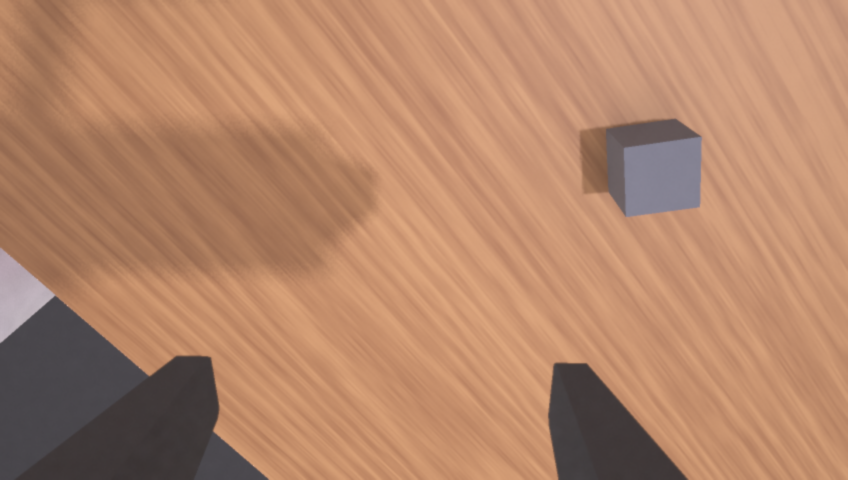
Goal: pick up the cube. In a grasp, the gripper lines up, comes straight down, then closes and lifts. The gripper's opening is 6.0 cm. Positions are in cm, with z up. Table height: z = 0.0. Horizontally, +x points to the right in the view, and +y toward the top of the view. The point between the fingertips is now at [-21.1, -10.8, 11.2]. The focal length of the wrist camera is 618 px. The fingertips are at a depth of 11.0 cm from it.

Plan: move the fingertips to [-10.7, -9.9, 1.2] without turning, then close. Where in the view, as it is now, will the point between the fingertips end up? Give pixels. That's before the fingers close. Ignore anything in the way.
[741, 169]

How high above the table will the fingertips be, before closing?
1.2 cm

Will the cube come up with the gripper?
No

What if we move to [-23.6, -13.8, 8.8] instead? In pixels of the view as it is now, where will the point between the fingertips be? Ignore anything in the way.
[291, 428]

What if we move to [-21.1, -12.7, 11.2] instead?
[384, 468]

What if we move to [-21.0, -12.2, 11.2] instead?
[389, 449]
